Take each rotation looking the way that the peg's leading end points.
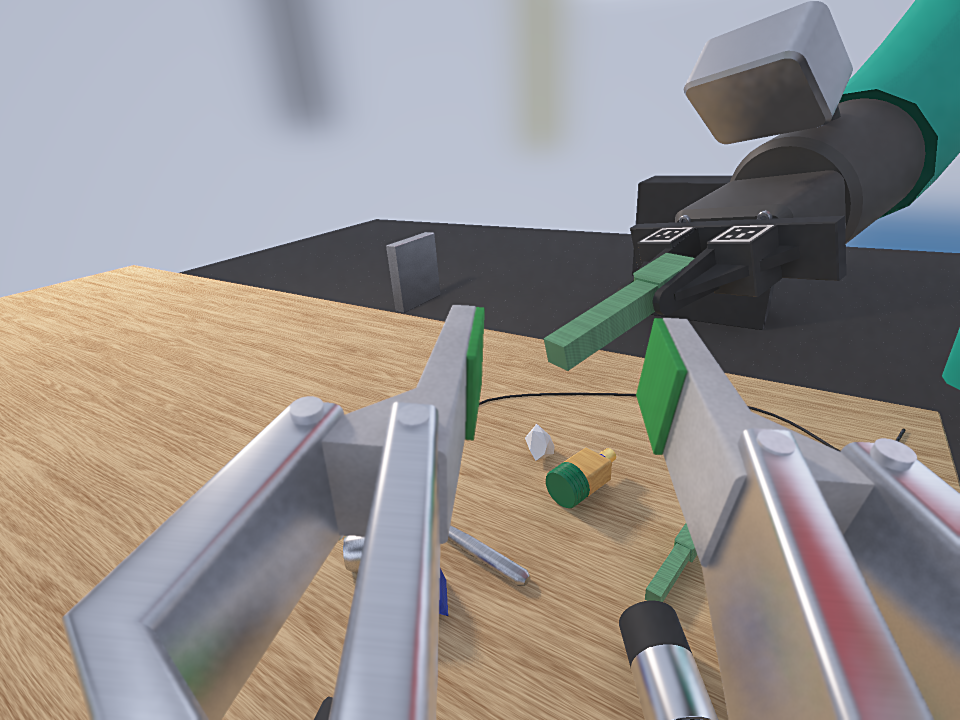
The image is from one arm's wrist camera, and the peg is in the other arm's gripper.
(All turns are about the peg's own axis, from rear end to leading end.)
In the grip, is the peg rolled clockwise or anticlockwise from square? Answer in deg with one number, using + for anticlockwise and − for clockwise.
9

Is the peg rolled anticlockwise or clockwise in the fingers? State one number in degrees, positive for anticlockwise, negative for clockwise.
9
